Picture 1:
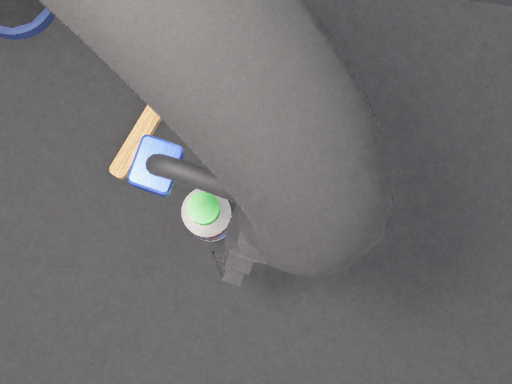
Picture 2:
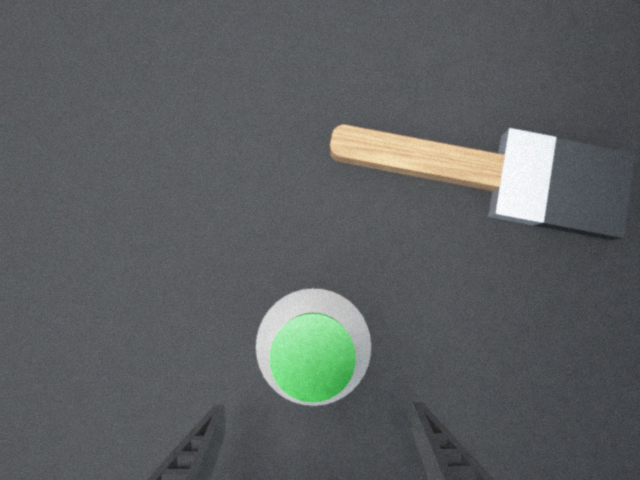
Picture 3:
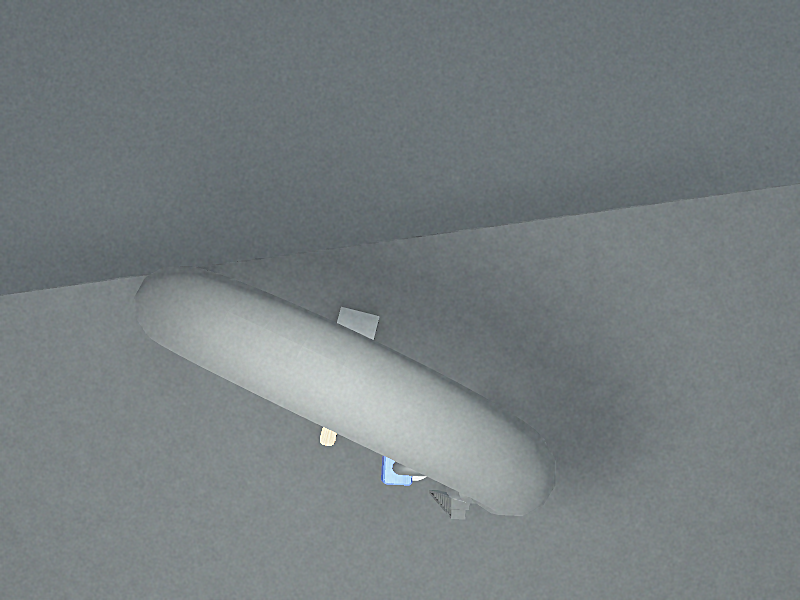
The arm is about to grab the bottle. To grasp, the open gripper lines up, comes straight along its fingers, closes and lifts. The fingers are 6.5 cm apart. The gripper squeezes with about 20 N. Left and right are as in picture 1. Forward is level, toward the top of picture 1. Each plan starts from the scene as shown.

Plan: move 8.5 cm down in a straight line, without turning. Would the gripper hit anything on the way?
No.

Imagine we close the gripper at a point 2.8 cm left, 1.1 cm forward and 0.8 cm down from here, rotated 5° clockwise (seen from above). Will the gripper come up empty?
No

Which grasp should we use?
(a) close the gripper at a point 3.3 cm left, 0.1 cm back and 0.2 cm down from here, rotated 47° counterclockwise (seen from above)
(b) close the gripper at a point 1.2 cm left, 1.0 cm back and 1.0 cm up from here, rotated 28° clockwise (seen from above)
(a)

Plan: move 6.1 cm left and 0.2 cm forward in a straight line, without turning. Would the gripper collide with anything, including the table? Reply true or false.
false

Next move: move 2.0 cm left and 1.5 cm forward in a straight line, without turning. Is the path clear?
Yes

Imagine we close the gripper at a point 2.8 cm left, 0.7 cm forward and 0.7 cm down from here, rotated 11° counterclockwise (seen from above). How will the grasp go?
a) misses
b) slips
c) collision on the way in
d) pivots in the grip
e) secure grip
e

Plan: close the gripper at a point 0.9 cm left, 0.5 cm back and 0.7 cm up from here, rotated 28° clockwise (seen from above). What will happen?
It slips out as the fingers close.

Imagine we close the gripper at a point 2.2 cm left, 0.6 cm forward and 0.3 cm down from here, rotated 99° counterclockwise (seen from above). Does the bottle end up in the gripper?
Yes.
